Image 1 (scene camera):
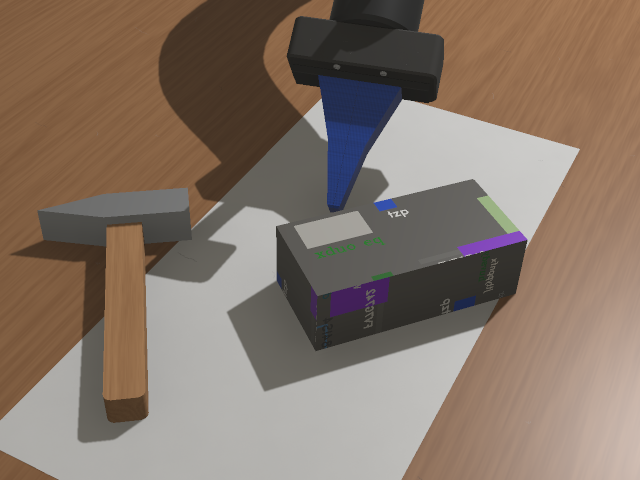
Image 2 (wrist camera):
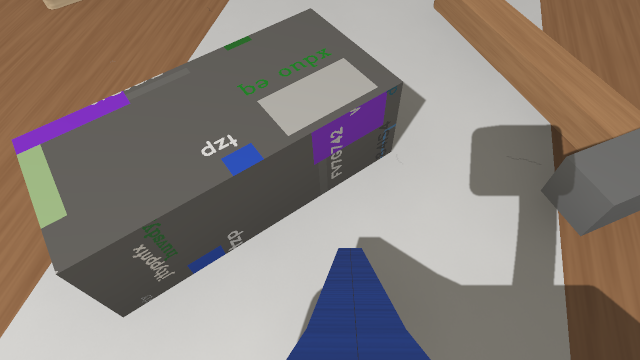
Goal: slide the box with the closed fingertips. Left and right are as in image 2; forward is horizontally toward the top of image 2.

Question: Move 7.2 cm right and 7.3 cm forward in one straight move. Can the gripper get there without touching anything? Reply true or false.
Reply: true

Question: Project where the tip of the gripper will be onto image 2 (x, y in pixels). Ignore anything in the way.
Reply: [489, 124]

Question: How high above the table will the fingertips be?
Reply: 1.3 cm
